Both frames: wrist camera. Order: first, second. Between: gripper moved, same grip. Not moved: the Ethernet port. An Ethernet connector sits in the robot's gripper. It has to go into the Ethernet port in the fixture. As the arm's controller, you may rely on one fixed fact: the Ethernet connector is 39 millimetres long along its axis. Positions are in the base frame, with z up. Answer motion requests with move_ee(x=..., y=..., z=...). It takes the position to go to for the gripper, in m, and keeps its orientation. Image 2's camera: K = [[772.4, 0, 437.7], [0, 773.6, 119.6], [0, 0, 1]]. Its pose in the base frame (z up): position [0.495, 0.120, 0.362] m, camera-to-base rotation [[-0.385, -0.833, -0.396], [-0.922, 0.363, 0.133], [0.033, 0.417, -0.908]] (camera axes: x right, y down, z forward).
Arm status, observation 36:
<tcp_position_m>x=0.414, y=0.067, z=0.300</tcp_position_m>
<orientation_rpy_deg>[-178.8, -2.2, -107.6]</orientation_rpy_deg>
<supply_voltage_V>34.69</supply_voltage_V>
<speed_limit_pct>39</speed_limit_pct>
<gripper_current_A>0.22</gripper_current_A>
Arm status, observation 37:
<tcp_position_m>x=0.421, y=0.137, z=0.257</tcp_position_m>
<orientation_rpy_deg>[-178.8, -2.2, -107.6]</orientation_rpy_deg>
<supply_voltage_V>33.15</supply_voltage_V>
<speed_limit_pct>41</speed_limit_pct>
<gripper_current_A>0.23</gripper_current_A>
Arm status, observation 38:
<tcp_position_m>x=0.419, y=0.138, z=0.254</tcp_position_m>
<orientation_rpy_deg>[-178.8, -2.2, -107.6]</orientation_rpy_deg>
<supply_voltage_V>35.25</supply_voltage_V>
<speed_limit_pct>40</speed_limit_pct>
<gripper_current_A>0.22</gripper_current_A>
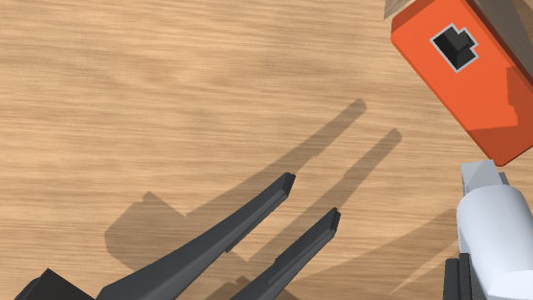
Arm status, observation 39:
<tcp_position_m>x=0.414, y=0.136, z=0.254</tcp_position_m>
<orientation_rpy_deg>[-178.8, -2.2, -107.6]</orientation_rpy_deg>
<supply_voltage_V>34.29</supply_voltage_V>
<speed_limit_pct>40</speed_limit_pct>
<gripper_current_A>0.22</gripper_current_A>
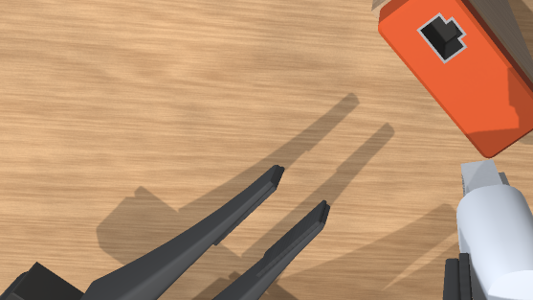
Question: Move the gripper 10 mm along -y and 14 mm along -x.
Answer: move_ee(x=0.400, y=0.126, z=0.254)
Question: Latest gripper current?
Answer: 0.22 A
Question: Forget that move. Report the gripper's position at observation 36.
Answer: x=0.414, y=0.067, z=0.300
